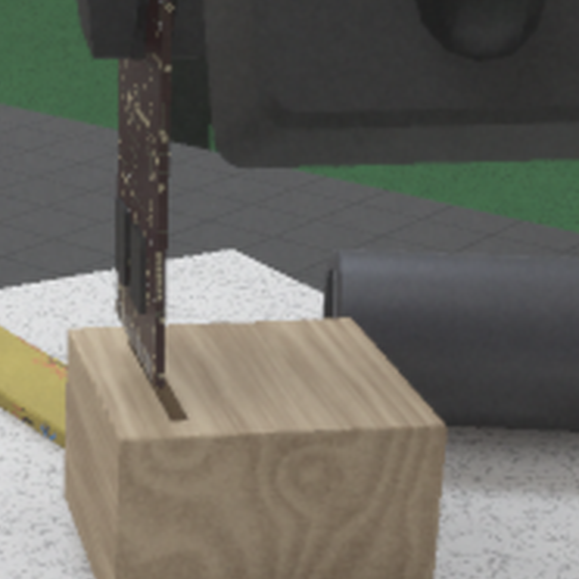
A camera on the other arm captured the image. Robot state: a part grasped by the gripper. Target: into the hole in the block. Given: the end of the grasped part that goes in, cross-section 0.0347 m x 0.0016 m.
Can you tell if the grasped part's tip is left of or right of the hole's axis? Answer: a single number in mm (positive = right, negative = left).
-3.3
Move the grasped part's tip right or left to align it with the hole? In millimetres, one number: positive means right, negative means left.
3.3
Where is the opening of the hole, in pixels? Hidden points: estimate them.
[156, 379]
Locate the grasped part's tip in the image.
[138, 349]
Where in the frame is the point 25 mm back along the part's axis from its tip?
[141, 213]
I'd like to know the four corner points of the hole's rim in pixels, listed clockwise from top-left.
[127, 341], [144, 340], [189, 420], [170, 421]
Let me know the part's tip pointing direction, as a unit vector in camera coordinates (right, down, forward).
[0.02, 0.95, 0.31]
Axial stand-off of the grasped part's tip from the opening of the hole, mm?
5.6 mm
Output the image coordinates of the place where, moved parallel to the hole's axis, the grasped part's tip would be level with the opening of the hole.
[137, 379]
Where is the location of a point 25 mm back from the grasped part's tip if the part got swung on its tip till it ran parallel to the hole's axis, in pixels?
[143, 212]
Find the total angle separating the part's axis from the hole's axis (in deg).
1
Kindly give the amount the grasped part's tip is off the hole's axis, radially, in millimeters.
3.3
